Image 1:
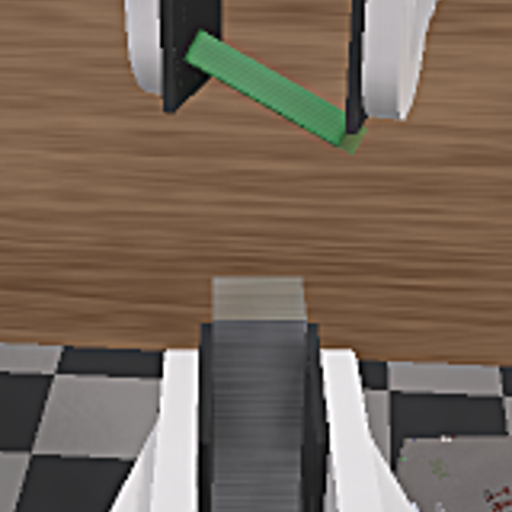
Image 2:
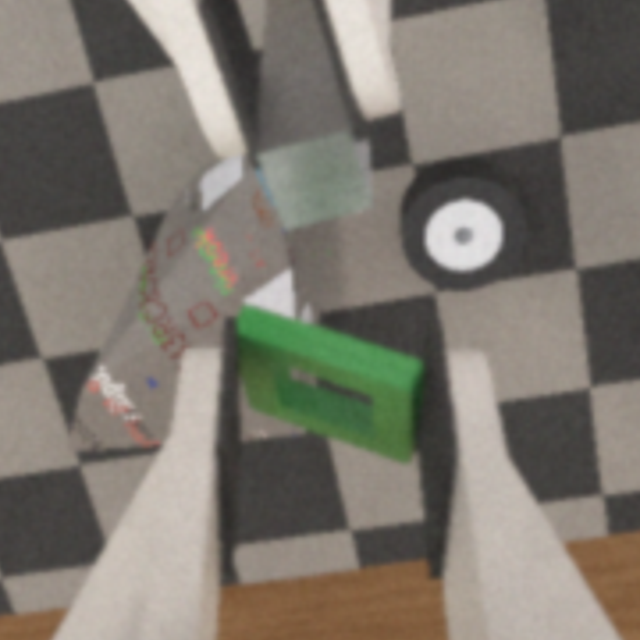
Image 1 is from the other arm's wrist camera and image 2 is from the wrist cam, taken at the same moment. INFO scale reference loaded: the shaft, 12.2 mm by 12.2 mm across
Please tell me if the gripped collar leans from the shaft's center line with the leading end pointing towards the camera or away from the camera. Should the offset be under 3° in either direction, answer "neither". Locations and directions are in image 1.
Towards
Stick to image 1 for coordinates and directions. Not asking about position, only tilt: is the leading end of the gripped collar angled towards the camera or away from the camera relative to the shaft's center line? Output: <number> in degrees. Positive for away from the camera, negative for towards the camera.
-19
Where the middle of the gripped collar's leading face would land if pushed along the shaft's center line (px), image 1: (269, 246)
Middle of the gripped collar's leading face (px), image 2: (336, 371)
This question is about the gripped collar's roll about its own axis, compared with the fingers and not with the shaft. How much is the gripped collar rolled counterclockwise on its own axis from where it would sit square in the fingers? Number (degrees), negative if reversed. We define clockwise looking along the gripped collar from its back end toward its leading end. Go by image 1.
5
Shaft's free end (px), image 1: (258, 297)
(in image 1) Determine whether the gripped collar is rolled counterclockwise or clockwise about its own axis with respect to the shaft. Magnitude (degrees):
18° clockwise
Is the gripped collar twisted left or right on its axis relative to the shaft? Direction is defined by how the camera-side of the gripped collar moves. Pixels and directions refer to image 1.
Left
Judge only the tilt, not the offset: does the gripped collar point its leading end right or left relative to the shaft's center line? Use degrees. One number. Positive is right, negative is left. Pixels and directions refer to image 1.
-28
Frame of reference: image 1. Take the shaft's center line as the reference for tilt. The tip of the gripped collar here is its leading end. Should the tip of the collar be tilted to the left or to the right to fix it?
The tip should be tilted to the right.
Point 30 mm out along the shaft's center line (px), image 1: (262, 78)
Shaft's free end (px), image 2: (316, 181)
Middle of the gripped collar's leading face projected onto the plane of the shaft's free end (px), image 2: (333, 276)
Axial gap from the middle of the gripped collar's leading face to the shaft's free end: 21 mm
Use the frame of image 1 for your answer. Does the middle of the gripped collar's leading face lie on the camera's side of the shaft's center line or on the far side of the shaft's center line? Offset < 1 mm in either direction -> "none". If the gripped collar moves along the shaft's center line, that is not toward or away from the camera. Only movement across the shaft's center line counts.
Far side
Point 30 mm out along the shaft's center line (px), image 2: (317, 322)
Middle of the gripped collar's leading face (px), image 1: (272, 110)
